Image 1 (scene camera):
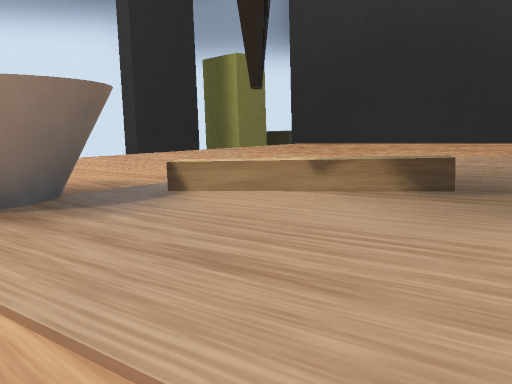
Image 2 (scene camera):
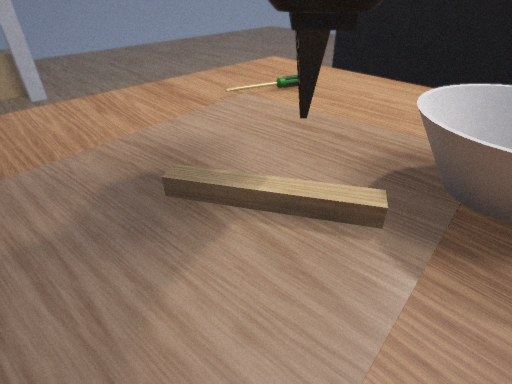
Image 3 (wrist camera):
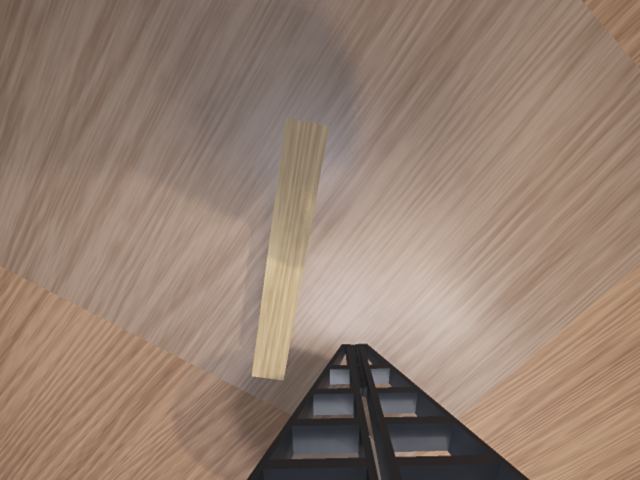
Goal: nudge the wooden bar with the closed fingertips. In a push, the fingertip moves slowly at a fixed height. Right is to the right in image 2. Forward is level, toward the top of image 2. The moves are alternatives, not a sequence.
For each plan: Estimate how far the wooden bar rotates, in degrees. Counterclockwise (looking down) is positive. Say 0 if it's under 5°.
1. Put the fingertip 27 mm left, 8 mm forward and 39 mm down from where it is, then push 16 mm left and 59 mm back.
37
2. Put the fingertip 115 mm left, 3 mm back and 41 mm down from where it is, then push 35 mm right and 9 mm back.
0
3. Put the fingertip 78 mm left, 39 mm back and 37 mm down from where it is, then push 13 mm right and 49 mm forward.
-28
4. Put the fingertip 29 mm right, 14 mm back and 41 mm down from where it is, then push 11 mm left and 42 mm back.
-26
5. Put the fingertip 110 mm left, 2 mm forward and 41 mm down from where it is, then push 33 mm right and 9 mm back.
0
